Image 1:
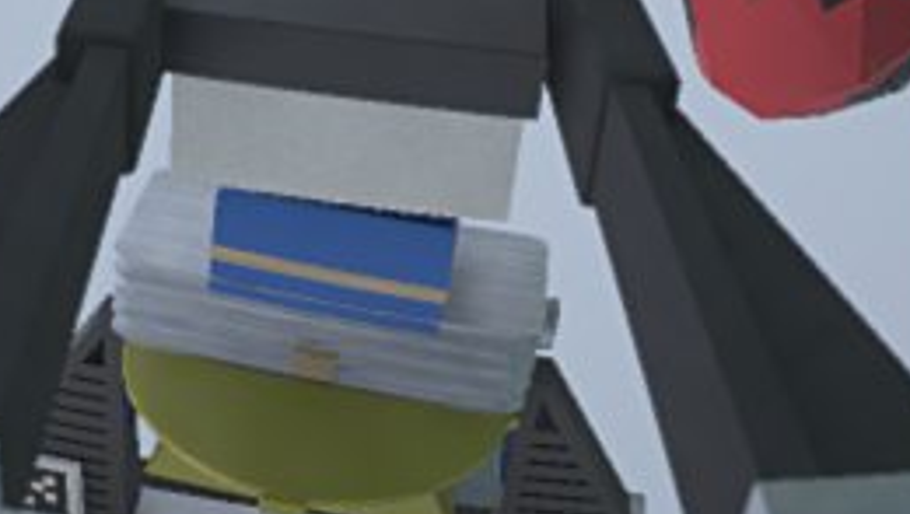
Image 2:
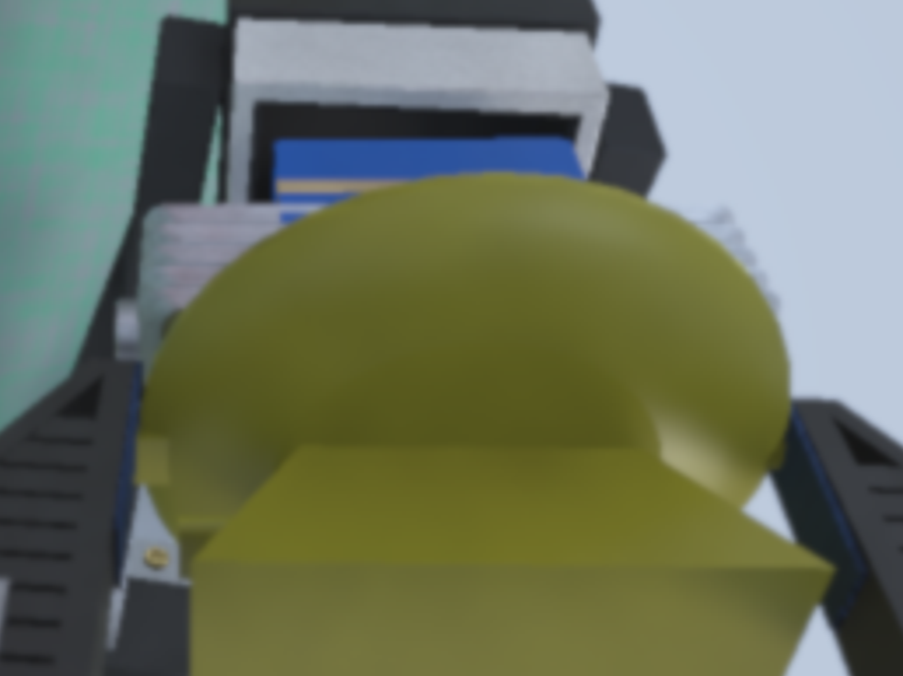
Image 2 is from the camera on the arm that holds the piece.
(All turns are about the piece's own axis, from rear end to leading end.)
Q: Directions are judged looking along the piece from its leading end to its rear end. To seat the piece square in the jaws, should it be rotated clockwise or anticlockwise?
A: anticlockwise
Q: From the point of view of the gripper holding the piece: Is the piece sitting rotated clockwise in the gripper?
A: no
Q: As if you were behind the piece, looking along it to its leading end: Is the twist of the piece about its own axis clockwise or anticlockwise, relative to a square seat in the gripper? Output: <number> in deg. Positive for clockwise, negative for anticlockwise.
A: -2
